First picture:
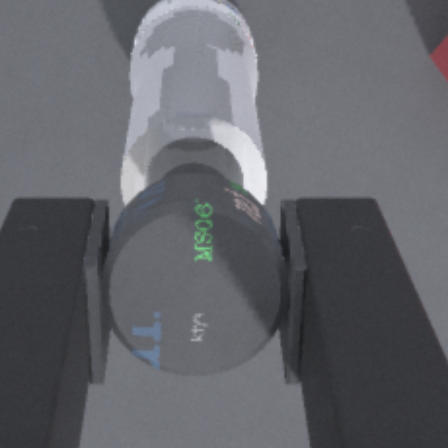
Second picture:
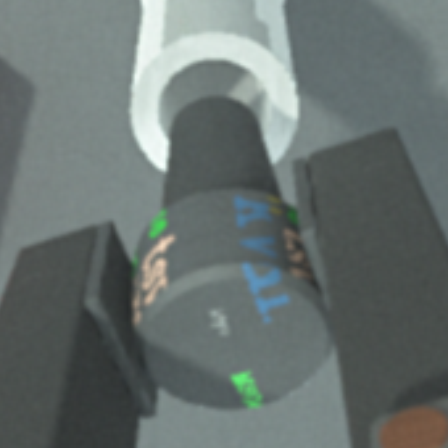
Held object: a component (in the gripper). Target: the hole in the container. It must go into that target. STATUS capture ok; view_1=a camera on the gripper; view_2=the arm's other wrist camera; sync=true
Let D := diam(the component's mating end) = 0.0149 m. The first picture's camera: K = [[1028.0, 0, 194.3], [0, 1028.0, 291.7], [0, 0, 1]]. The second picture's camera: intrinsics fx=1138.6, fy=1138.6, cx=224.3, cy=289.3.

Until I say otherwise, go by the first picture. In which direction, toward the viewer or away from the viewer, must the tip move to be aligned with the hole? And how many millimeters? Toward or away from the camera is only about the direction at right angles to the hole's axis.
0 mm

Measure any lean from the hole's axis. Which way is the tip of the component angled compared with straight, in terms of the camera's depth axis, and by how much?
Away from the camera, 9°

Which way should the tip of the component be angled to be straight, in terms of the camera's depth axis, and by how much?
Toward the camera, 9°
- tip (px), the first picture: [193, 202]
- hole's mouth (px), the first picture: [193, 184]
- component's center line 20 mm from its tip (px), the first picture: [194, 243]
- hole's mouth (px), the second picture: [214, 112]
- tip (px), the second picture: [215, 135]
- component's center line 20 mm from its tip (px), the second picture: [224, 234]
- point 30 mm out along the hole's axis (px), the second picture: [216, 227]
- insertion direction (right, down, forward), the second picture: [-0.01, -0.55, 0.83]
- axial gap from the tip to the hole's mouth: 7 mm
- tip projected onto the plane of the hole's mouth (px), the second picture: [214, 112]
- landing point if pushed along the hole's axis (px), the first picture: [193, 184]
